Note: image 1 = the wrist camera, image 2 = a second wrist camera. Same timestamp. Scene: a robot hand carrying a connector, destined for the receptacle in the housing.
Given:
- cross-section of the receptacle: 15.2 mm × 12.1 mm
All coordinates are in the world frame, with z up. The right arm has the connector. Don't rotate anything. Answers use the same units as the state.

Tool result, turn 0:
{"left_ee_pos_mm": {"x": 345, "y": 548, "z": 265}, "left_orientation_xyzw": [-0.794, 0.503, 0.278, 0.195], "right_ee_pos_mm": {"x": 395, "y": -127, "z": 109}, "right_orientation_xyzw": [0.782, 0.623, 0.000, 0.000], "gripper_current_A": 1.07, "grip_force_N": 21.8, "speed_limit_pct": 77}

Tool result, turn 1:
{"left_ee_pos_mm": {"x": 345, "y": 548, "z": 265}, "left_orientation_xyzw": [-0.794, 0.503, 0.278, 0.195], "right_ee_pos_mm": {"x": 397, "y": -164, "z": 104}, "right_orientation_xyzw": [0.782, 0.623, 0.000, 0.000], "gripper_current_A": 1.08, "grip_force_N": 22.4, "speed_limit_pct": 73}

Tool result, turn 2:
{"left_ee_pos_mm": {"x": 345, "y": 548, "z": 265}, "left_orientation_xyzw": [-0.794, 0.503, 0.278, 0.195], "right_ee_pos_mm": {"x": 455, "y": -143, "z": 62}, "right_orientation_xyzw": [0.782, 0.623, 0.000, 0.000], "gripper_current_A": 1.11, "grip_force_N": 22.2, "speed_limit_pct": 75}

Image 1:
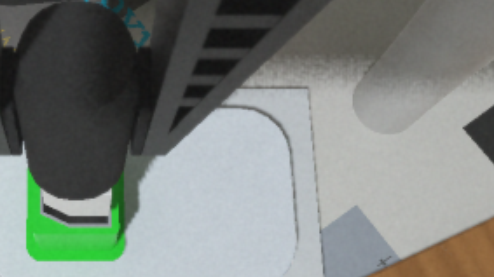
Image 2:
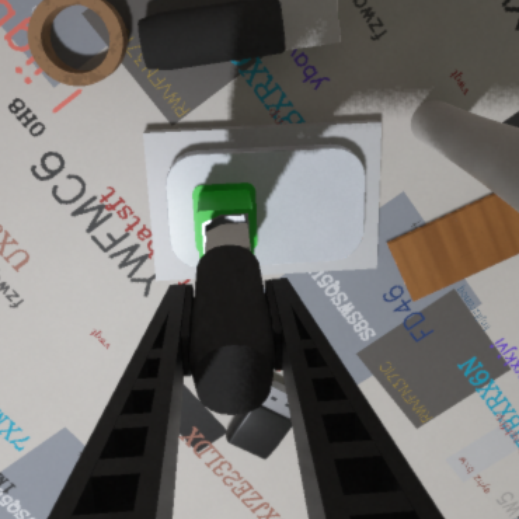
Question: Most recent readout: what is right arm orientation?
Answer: [0.782, 0.623, 0.000, 0.000]
